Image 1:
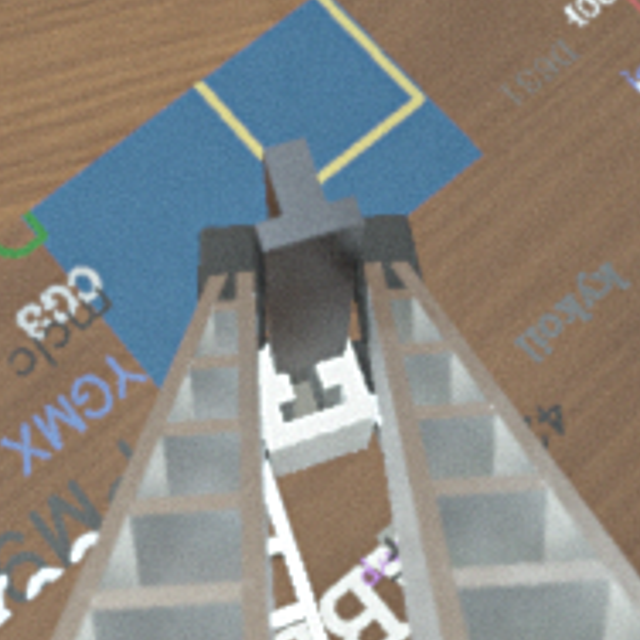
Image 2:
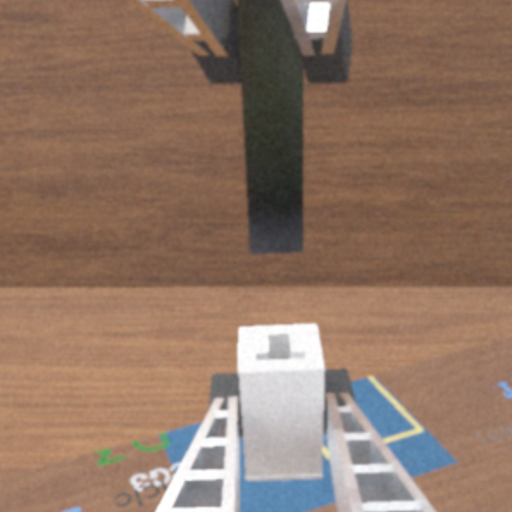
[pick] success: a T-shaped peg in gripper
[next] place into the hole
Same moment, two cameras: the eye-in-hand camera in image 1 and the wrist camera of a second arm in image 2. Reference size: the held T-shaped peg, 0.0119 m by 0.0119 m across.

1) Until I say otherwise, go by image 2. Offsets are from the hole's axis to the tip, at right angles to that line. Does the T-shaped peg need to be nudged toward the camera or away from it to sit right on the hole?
Toward it

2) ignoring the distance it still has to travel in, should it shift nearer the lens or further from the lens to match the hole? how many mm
nearer the lens, 2.8 mm

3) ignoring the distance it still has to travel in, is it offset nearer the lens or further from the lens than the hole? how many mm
further from the lens, 2.8 mm
